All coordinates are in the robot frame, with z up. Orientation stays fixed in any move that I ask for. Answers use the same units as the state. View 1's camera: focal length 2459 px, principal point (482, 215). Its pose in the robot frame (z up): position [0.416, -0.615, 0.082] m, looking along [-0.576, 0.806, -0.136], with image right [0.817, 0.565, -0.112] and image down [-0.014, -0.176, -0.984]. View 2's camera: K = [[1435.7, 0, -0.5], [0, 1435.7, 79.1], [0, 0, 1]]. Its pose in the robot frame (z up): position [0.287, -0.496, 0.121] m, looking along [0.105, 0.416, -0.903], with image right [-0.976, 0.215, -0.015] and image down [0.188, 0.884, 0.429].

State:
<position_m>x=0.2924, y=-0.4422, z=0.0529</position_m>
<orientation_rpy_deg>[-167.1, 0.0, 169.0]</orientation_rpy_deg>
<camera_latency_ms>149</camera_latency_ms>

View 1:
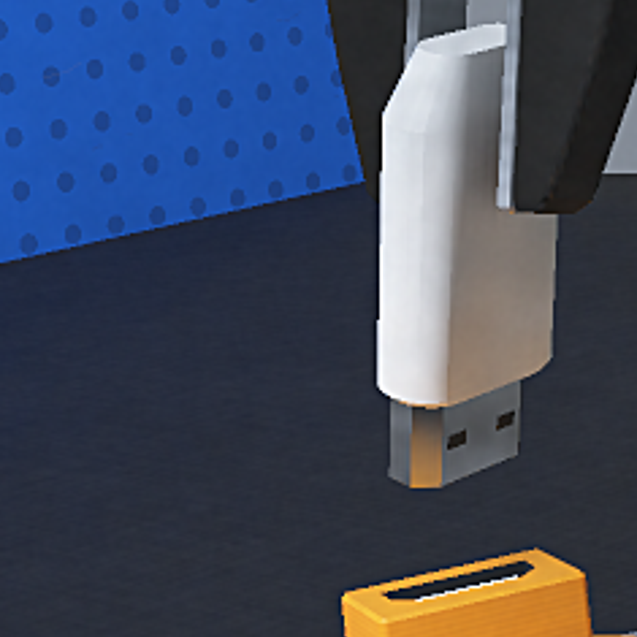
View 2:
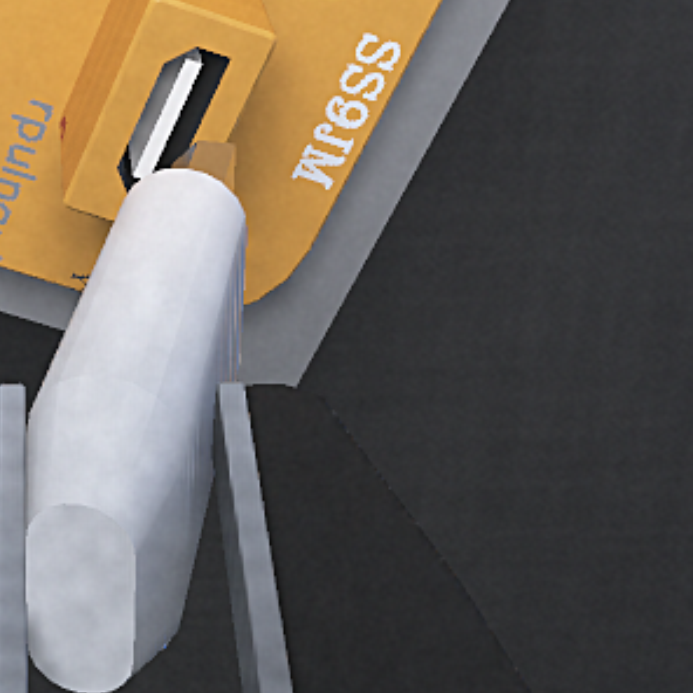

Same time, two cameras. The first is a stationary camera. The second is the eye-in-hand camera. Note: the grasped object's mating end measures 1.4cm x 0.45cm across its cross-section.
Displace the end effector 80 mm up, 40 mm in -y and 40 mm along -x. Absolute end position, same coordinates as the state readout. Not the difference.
x=0.2524, y=-0.4822, z=0.1329
